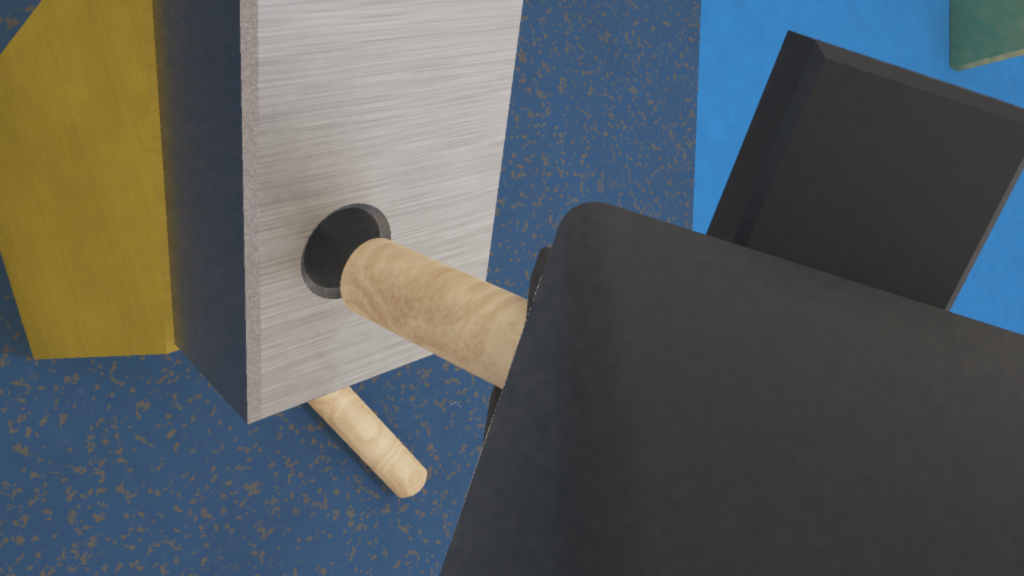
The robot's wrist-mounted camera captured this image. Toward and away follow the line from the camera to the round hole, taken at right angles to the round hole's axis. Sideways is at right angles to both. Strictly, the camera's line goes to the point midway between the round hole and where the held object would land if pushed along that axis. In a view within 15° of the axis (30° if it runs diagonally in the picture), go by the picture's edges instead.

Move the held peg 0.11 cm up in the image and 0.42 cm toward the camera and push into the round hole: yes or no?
No. Swing the held peg's tail end 9° down in the image, pivoting on its tip. Then make that move, and push it straight in.
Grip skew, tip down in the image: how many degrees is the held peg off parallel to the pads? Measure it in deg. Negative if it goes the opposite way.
+8
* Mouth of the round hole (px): [347, 252]
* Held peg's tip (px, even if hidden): [365, 273]
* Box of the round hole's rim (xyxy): [308, 211, 384, 291]
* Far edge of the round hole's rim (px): [372, 271]
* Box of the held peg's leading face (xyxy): [342, 245, 387, 300]
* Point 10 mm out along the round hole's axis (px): [378, 276]
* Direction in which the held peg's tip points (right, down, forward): [-0.75, -0.32, 0.58]
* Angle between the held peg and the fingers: 52°
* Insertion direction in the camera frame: [-0.66, -0.45, 0.60]
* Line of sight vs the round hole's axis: 44°
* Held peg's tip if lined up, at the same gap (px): [355, 258]
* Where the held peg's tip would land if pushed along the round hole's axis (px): [356, 266]
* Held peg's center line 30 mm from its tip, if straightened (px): [466, 352]
